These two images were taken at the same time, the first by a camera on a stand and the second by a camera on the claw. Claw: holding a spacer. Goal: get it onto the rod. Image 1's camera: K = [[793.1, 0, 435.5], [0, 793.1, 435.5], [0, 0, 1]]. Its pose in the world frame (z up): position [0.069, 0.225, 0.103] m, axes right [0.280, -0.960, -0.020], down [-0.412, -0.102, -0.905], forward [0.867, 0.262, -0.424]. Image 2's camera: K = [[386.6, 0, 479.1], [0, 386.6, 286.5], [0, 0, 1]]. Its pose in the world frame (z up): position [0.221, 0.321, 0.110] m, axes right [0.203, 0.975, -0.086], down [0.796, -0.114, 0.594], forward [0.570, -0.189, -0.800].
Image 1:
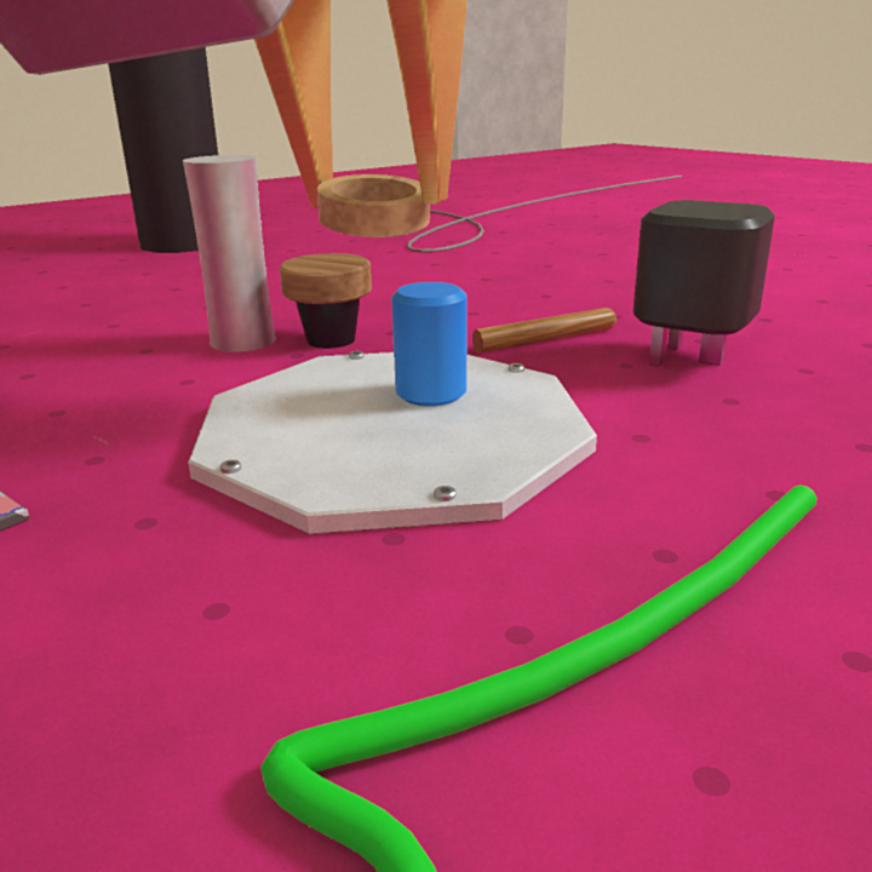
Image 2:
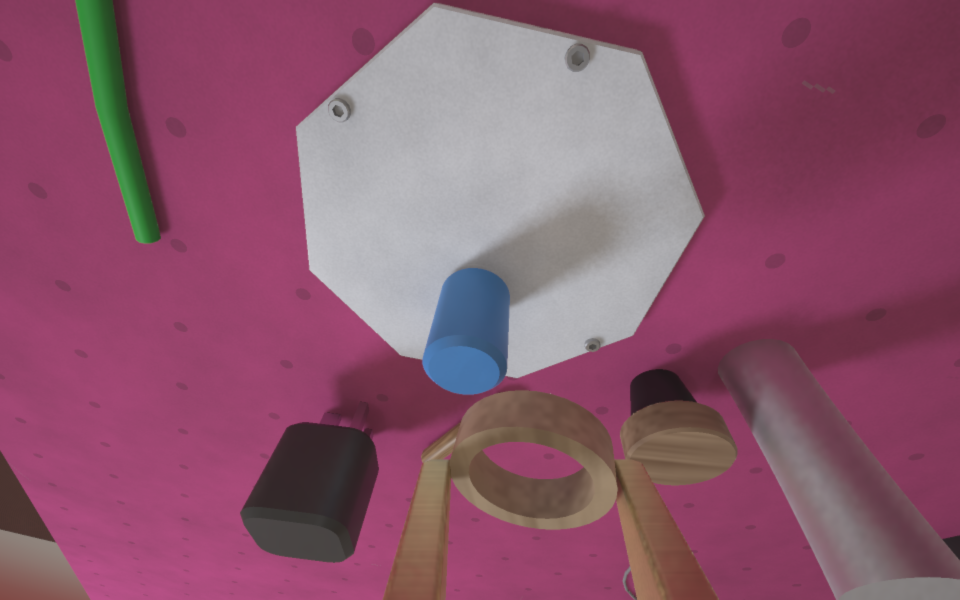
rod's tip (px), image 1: (428,289)
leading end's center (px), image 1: (374,219)
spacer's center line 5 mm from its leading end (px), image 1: (374,203)
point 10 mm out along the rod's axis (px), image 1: (428,256)
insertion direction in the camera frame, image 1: [0.02, 0.91, 0.42]
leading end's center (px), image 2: (533,444)
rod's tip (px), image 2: (463,371)
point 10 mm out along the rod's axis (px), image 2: (458,402)
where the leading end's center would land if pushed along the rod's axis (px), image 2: (531,374)
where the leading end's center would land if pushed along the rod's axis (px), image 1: (377,284)
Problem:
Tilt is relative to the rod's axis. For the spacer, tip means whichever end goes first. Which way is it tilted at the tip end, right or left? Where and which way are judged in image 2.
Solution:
right
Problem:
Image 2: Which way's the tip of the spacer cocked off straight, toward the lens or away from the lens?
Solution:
Away
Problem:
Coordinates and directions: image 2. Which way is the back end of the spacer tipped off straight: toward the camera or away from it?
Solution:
The back end is tipped toward the camera.
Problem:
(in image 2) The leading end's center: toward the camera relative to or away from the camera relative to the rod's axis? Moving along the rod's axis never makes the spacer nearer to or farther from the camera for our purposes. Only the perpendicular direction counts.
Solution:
toward
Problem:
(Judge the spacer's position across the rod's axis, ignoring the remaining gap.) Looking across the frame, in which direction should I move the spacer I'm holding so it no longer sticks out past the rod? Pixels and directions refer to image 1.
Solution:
To the right.
